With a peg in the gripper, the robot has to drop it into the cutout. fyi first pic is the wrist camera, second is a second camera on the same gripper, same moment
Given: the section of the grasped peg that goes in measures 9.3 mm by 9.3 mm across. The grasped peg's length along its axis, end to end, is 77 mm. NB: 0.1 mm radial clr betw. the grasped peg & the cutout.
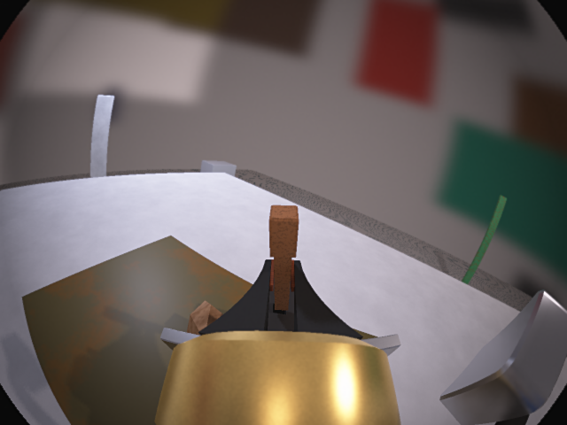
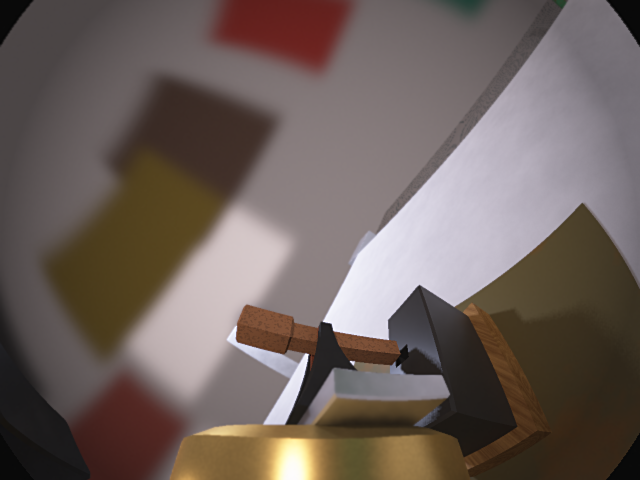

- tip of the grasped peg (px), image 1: [281, 304]
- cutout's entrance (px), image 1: [279, 308]
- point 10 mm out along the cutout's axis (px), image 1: [283, 299]
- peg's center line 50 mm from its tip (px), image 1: [283, 254]
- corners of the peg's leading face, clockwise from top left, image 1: [275, 299], [288, 299], [288, 310], [274, 309]
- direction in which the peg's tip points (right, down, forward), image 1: [-0.02, 0.84, 0.54]
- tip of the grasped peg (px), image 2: [394, 353]
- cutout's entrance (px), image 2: [401, 355]
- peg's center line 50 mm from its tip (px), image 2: [297, 337]
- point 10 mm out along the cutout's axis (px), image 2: [386, 348]
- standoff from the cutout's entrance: 5.3 mm
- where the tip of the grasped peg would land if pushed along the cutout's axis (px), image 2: [401, 356]
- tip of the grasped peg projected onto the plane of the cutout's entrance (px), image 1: [279, 309]
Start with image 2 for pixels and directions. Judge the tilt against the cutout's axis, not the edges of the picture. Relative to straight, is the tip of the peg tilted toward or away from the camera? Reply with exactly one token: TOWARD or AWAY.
AWAY
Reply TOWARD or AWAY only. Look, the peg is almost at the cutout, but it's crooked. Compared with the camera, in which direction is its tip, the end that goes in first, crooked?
AWAY
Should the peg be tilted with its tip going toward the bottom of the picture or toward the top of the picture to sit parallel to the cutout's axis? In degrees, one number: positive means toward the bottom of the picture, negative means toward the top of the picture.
18
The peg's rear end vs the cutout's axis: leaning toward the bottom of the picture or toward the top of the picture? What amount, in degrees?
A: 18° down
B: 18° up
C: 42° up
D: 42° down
A
